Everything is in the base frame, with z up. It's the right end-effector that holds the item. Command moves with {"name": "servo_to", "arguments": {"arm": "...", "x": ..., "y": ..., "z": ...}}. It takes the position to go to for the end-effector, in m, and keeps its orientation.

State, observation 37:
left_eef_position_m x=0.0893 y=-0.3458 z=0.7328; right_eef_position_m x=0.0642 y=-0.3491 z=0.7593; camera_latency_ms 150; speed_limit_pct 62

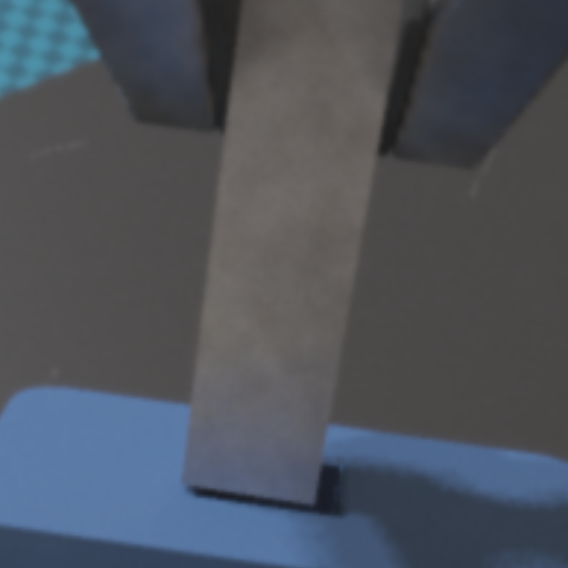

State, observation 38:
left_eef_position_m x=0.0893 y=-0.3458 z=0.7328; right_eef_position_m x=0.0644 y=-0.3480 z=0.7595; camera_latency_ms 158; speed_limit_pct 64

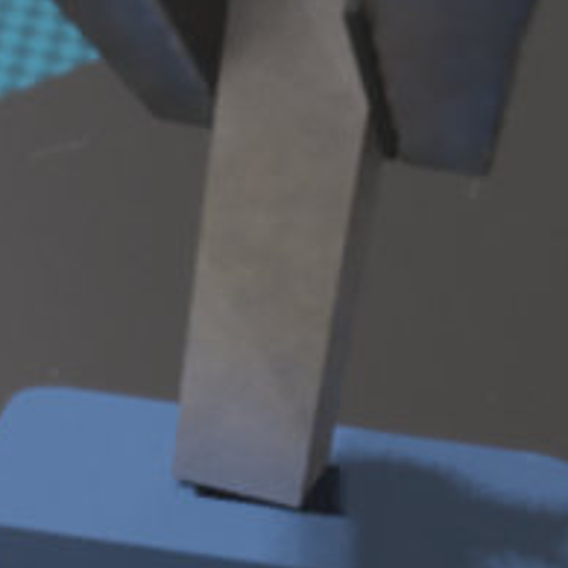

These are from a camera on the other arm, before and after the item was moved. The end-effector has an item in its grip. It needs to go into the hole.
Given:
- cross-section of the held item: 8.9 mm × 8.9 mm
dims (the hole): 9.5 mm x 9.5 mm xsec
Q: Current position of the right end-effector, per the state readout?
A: x=0.0644 y=-0.3480 z=0.7595
